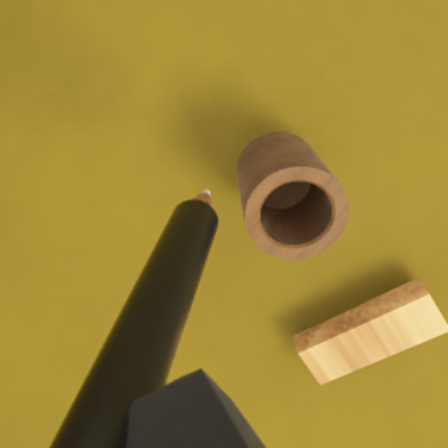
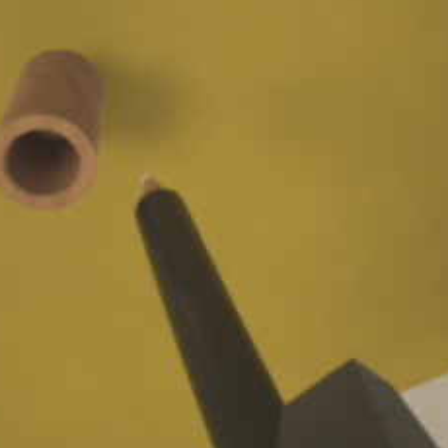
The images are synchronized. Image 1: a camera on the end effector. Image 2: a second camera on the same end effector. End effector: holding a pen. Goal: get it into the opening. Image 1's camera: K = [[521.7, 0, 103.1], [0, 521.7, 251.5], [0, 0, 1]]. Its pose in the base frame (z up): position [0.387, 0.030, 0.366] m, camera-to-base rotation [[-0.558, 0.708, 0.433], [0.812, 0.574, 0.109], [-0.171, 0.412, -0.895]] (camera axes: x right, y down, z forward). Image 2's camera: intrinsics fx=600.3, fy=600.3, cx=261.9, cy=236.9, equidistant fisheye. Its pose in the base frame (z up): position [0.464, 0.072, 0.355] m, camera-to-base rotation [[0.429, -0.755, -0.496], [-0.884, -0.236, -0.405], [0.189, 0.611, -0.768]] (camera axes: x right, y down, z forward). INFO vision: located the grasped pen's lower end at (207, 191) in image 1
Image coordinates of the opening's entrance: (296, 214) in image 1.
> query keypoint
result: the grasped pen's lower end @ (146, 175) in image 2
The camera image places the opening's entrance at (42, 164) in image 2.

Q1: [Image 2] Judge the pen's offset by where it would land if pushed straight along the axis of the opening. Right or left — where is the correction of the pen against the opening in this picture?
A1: Left

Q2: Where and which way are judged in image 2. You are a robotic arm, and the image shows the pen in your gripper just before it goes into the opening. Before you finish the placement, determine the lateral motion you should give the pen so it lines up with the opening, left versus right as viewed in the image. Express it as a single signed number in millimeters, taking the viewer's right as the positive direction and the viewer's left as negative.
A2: -19.0 mm

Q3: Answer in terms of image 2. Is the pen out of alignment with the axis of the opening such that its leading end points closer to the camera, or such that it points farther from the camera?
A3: Farther

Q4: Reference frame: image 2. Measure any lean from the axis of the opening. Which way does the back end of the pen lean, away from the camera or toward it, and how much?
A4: Toward the camera, 8.0 degrees.
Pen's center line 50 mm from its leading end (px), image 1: (140, 347)
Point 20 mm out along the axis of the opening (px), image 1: (314, 255)
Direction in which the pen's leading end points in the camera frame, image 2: [-0.33, -0.50, 0.80]
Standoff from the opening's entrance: 4.0 mm
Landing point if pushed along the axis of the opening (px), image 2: (145, 164)
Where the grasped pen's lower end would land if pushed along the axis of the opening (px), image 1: (207, 185)

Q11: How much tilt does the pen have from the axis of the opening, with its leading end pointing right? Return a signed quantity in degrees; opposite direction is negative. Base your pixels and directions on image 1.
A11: 10.2

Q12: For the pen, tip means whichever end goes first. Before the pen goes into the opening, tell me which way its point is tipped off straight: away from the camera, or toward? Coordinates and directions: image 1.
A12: Toward

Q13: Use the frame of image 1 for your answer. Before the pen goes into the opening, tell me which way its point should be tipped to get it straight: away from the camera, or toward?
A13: Away

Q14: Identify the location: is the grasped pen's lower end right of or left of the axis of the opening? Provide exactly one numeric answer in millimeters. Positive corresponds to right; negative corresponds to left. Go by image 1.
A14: -15.5
